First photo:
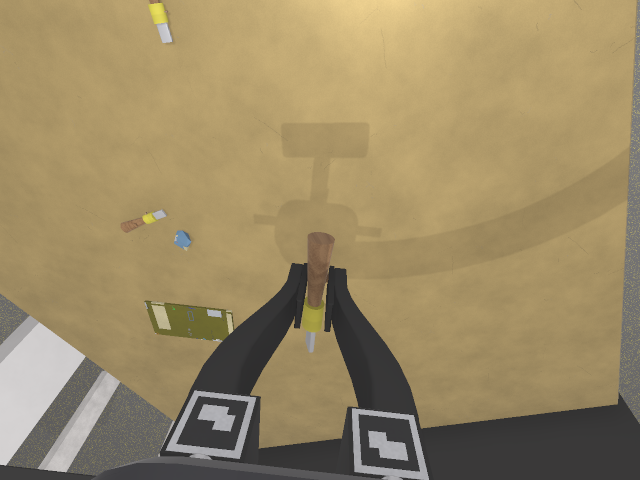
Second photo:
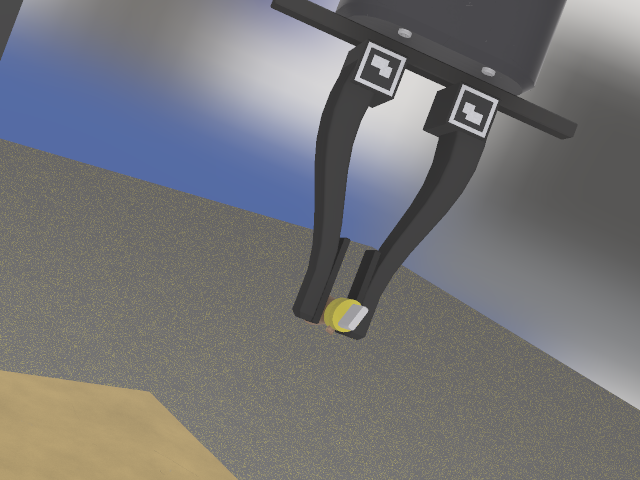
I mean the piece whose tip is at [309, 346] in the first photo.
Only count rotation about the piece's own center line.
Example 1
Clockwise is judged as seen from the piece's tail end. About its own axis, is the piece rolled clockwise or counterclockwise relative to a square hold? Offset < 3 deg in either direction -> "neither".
counterclockwise
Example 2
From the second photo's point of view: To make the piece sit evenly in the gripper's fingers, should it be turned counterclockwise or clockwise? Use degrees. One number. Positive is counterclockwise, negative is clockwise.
17.5
